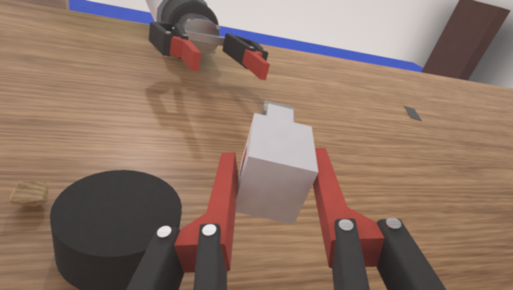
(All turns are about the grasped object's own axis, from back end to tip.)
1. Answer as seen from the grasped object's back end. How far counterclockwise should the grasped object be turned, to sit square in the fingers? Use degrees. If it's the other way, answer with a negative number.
17.5

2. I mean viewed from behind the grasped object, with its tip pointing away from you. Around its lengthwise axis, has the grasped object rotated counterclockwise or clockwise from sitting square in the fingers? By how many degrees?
Clockwise, 17.5°

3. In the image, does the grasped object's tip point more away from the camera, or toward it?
Away

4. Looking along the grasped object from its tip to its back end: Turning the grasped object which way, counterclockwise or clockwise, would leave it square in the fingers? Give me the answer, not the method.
Clockwise

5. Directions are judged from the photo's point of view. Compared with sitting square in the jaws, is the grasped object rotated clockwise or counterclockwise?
Clockwise
